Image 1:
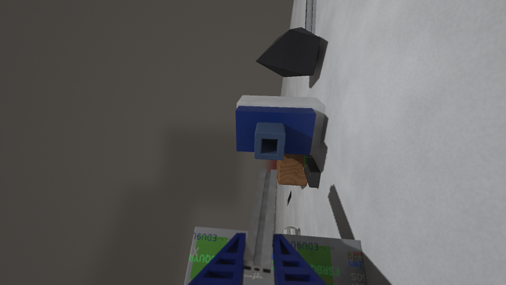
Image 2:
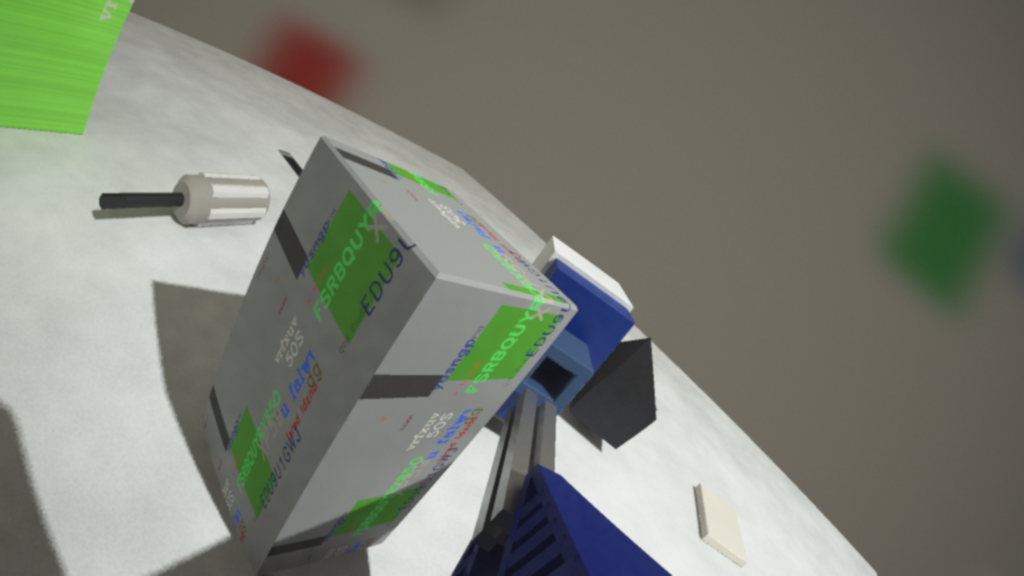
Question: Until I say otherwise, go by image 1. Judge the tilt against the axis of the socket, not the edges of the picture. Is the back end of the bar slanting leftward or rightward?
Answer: It slants leftward.
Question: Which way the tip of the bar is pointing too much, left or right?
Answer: It points too much to the right.
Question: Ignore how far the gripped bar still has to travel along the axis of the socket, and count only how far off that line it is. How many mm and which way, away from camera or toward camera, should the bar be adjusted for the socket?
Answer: 6.8 mm toward the camera.
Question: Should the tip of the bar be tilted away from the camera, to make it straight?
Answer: Yes
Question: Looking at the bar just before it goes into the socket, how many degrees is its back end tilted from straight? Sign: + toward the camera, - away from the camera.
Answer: -5°
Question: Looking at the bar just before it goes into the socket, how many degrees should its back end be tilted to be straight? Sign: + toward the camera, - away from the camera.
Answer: +5°
